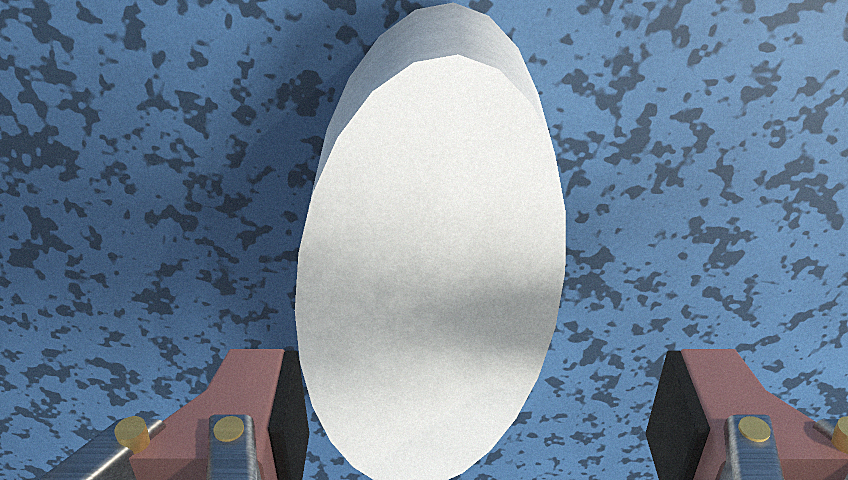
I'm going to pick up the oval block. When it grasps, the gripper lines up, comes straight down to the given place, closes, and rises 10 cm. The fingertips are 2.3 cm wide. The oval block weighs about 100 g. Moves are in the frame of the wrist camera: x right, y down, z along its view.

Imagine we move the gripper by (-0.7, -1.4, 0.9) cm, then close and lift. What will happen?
The fingers miss it, and close on air.

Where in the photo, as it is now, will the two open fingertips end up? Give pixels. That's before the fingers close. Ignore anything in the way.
(277, 313) and (607, 313)

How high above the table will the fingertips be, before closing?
2.7 cm
